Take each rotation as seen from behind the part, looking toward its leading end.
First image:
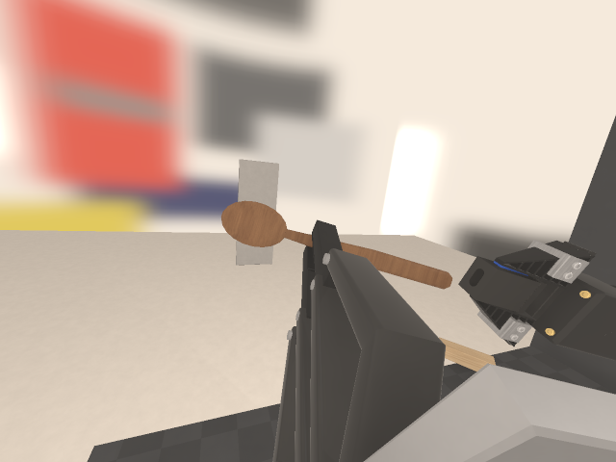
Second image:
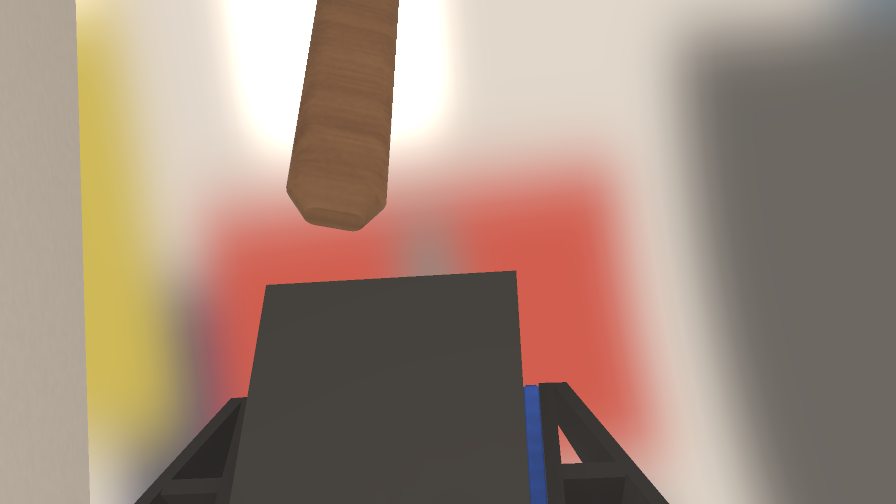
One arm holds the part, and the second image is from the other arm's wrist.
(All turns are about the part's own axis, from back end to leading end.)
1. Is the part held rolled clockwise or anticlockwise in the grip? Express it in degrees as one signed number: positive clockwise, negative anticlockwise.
-29.0
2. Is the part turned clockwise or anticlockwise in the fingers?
anticlockwise
